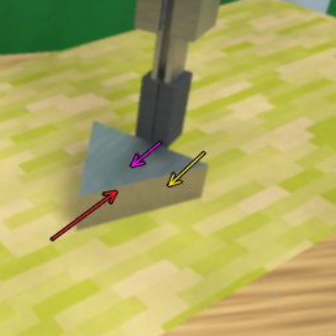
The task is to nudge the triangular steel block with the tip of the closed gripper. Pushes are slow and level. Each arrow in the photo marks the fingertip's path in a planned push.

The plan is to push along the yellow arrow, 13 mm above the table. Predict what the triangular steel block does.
It slides, and turns clockwise by about 35° (seen from above).
